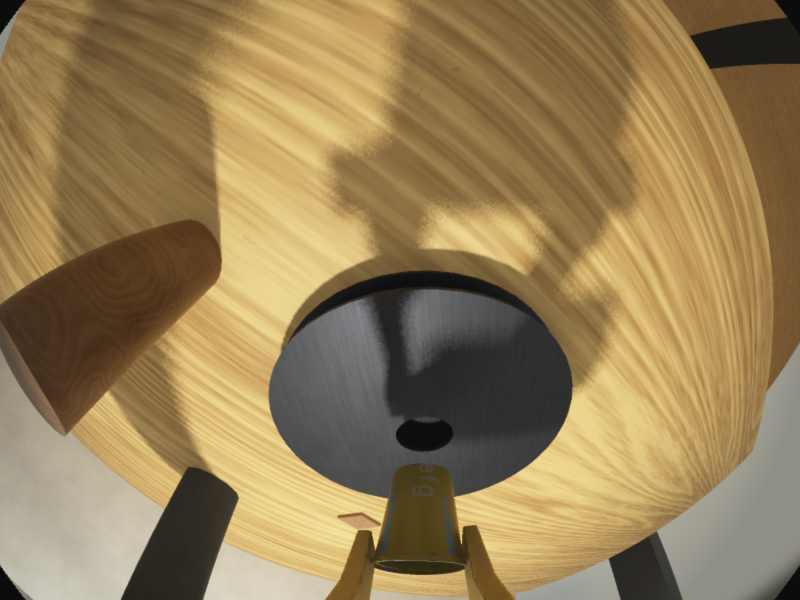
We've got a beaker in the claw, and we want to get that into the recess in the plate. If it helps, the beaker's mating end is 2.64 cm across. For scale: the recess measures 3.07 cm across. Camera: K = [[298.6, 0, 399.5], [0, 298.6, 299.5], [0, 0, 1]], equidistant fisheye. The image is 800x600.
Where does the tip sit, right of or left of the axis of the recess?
left

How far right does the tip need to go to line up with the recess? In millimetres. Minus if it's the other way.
1.7

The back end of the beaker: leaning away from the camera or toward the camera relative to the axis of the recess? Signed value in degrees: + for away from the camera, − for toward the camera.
3.1

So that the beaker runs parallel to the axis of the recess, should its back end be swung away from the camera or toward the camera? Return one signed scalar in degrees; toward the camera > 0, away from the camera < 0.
3.1

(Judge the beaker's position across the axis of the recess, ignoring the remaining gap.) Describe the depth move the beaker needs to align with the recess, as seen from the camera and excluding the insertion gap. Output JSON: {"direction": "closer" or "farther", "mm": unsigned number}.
{"direction": "farther", "mm": 3.7}

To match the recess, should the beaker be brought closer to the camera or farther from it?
Farther

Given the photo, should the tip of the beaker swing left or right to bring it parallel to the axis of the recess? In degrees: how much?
left, 2.7°

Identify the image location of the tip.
[422, 476]

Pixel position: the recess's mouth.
[424, 435]

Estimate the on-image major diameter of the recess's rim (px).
58 px

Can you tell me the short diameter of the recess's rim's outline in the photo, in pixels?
34 px

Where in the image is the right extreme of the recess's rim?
[453, 434]

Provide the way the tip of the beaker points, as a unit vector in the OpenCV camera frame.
[0.07, -0.48, 0.87]

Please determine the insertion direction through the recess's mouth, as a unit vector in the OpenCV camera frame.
[0.03, -0.43, 0.90]

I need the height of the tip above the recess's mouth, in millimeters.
28.2 mm

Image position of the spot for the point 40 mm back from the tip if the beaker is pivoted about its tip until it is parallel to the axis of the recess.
[423, 557]

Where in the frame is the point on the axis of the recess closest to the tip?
[426, 480]

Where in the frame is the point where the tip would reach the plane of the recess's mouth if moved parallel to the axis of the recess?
[421, 431]

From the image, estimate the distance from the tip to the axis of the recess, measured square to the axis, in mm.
4.1 mm
